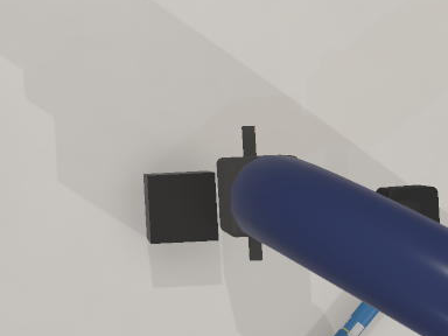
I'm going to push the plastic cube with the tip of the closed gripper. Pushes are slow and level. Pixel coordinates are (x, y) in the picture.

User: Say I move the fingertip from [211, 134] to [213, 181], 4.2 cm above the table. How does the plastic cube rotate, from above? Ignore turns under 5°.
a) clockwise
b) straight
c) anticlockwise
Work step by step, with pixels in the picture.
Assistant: In the picture, it goes mostly down.
The center of mass is at [179, 206].
The push's line passes right of the center of mass.
Pushing down, right of the center of mass, turns it clockwise.
Answer: a
